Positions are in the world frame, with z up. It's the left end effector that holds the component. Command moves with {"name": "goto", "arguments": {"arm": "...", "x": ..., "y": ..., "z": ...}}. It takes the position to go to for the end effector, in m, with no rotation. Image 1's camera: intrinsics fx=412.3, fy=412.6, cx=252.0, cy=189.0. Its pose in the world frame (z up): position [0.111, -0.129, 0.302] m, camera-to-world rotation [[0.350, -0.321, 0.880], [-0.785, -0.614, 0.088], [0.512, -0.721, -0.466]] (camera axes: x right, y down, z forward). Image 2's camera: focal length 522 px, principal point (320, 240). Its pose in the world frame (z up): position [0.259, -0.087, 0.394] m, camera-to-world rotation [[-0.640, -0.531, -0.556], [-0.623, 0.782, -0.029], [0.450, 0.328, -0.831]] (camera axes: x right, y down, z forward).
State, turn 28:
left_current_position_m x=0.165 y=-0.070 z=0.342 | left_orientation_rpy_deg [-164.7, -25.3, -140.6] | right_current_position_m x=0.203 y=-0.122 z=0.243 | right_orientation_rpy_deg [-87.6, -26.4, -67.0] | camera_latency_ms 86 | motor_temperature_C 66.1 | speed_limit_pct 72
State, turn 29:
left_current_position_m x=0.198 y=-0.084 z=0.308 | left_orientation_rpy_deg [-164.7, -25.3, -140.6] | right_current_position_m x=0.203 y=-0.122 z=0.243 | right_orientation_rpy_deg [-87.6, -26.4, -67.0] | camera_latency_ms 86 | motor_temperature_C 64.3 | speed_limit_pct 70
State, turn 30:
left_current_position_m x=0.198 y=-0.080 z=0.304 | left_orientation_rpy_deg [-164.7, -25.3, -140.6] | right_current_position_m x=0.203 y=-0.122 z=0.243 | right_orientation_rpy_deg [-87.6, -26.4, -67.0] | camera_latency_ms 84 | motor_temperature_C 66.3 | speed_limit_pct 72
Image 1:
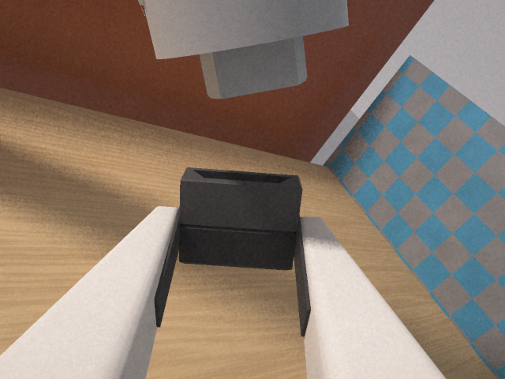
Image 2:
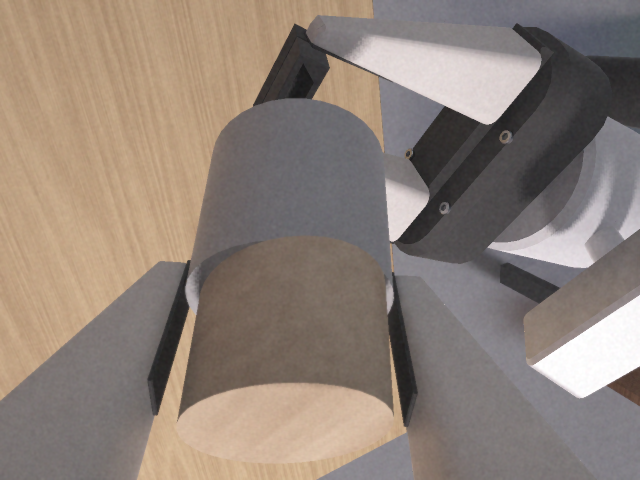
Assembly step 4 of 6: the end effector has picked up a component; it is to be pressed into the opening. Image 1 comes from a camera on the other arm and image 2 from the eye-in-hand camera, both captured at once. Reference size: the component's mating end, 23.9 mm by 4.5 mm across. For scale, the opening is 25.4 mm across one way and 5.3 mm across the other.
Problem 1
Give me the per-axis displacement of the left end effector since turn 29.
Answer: x=0.000 y=0.004 z=-0.004

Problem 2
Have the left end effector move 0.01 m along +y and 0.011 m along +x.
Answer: {"name": "goto", "arguments": {"arm": "left", "x": 0.209, "y": -0.070, "z": 0.304}}

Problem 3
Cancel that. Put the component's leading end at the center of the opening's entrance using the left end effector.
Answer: {"name": "goto", "arguments": {"arm": "left", "x": 0.197, "y": -0.088, "z": 0.284}}

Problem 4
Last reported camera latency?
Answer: 84 ms
